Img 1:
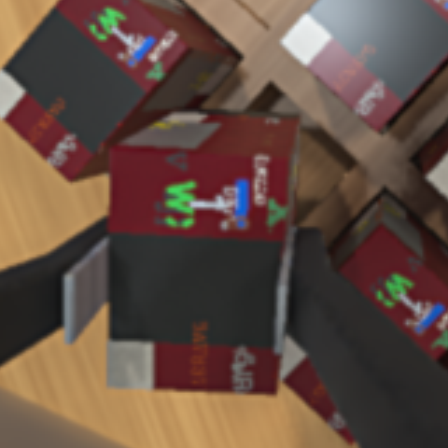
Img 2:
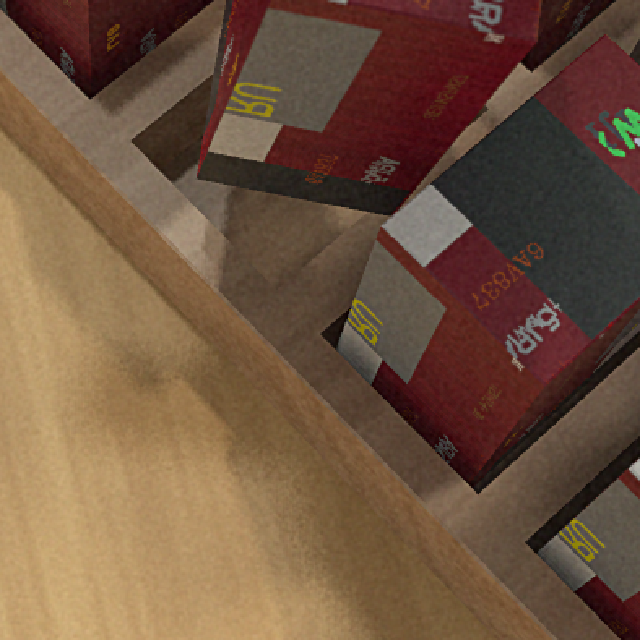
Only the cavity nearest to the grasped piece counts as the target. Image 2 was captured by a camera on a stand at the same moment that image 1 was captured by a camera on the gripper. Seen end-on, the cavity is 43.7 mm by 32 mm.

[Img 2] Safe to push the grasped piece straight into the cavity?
No. Tilt the grasped piece's tail end 7° left and 4° away from the camera, pivoting on its tip. Roll it 39° clockwise, as seen from its tail end. Then guide it straight in.
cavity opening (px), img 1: [260, 180]
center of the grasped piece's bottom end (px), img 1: [240, 191]
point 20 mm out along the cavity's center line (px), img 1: [243, 190]
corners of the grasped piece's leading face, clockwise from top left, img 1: [185, 107], [301, 113], [293, 271], [181, 266]
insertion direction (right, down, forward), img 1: [0.09, -0.06, 0.99]
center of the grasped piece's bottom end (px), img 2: [314, 66]
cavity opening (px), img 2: [309, 124]
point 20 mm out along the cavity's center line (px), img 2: [324, 60]
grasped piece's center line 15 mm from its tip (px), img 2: [338, 22]
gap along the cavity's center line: 19 mm
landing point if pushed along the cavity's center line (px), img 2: [301, 126]
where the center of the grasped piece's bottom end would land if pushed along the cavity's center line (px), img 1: [255, 181]
